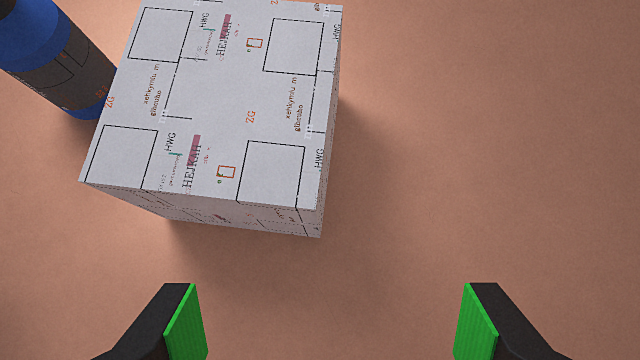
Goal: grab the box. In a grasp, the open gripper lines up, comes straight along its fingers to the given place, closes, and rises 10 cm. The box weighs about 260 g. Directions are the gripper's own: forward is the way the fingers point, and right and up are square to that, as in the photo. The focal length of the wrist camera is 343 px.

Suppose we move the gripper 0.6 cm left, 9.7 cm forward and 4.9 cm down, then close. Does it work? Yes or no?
No
